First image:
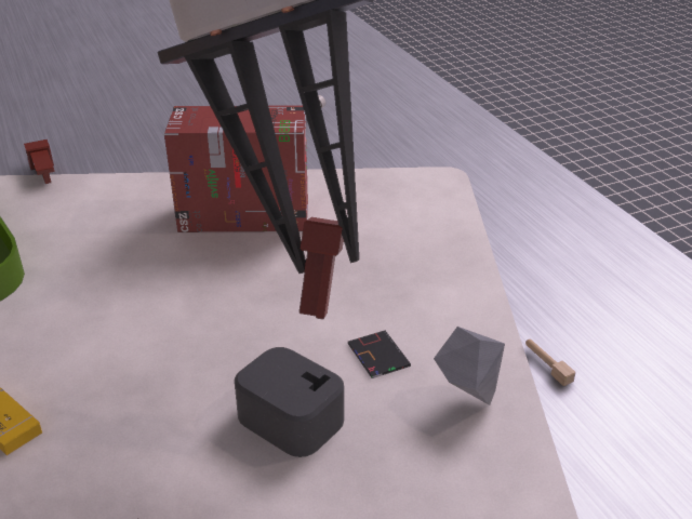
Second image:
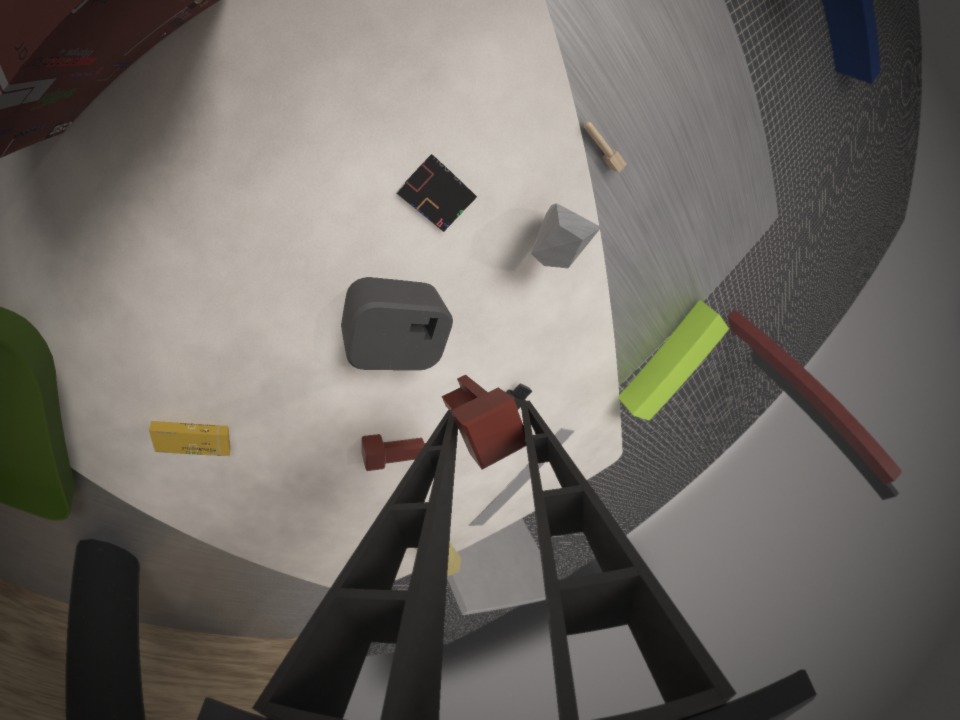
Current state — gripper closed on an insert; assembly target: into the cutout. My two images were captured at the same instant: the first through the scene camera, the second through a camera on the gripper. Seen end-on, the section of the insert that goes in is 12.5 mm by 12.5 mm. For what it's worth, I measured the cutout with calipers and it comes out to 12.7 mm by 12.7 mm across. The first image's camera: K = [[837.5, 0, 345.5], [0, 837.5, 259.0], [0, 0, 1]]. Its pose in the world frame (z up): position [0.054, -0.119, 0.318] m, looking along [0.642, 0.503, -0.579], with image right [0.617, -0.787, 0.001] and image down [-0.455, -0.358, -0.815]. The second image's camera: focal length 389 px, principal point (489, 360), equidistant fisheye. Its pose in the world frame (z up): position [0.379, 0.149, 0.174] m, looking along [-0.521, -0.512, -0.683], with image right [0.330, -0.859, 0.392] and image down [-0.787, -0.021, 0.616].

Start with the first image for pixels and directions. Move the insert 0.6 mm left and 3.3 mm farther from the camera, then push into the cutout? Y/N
No. Tilt the insert's rear end 9.5 degrees left and 25.6 degrees closer to the camera, pivoting on its leading end. Roll it 30.4 degrees clockwise, as seen from its rear end. Then make that move, and guide it straight in.
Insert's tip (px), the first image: (312, 314)
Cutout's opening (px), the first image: (313, 379)
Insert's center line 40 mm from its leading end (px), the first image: (324, 230)
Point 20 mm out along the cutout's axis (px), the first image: (312, 349)
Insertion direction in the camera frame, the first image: [0.00, 0.82, 0.58]
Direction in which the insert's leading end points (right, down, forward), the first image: [-0.14, 0.98, 0.16]
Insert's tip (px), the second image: (456, 394)
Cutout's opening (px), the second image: (422, 328)
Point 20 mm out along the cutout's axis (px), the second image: (434, 353)
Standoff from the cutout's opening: 43.9 mm
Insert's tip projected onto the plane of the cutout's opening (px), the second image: (426, 332)
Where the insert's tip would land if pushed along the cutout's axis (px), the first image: (314, 383)
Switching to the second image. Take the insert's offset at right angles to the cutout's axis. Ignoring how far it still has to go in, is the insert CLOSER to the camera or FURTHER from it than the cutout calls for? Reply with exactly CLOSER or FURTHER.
FURTHER
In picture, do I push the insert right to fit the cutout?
No
